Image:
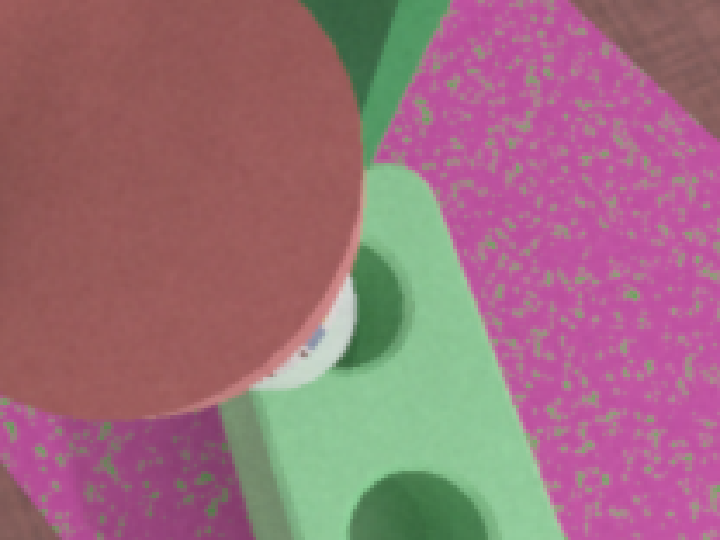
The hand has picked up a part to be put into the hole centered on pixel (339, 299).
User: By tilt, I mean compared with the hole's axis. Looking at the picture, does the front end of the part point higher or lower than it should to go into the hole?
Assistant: higher

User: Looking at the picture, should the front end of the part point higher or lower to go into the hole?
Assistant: lower

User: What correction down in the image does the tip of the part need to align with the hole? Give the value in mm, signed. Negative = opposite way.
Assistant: -11.7

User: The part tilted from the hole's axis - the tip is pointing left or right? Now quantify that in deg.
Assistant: Right, 17 degrees

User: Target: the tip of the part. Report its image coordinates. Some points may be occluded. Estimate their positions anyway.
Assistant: [272, 307]

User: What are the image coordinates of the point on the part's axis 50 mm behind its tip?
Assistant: [221, 263]

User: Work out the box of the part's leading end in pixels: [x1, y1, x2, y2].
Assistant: [201, 236, 346, 381]

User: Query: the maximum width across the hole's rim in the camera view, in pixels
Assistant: 138 px

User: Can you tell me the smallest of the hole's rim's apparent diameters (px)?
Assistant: 128 px

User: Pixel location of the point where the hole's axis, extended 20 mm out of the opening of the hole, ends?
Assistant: [363, 279]

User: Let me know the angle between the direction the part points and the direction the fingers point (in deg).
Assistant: 41 degrees

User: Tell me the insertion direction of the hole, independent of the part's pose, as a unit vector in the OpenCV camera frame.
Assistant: [-0.06, 0.29, 0.95]

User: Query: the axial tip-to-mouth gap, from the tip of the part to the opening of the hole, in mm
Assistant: 46.8 mm

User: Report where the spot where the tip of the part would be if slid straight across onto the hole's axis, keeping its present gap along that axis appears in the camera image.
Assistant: [403, 244]

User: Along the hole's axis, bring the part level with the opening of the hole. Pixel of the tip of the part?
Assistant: [237, 349]
